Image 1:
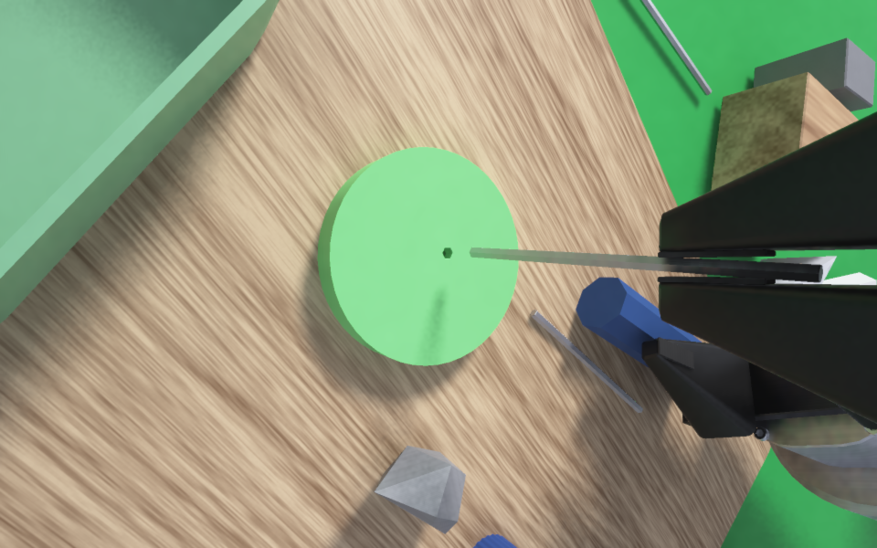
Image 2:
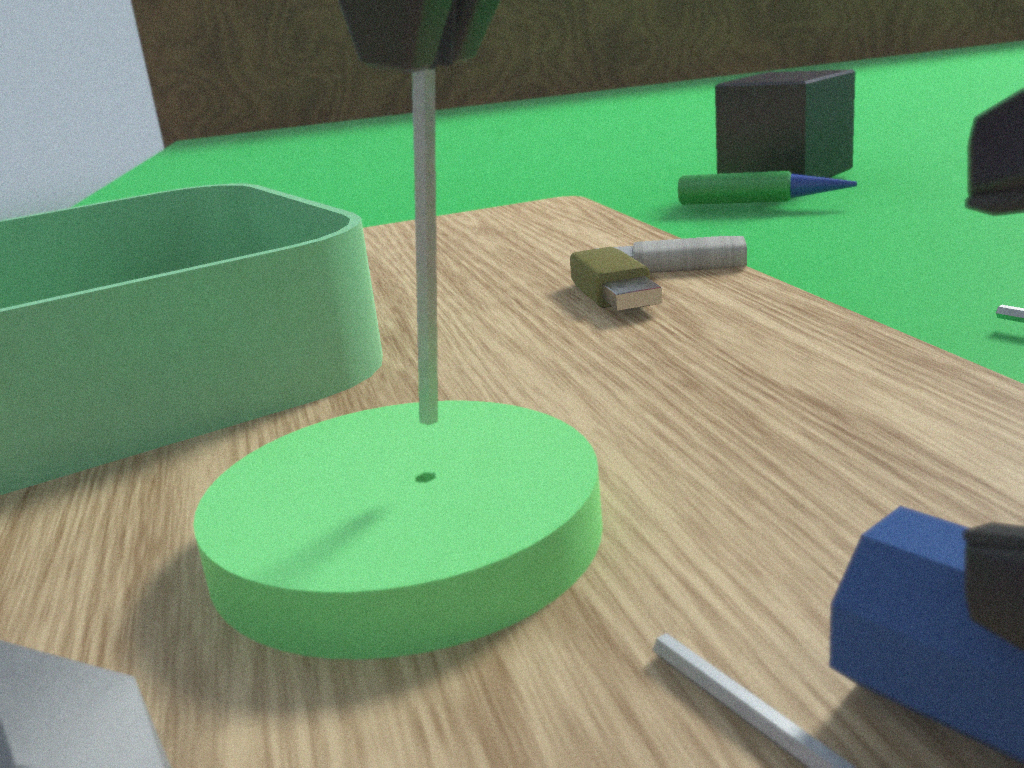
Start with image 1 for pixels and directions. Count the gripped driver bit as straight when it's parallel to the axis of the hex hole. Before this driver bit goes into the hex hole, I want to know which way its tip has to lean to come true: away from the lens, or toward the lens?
Away from the lens
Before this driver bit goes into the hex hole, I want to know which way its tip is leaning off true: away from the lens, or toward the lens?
Toward the lens
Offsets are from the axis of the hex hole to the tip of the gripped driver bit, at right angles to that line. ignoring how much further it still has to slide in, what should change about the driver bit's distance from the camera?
make it closer
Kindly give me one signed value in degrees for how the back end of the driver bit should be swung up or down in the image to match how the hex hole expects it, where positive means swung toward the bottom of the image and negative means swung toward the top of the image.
-4°
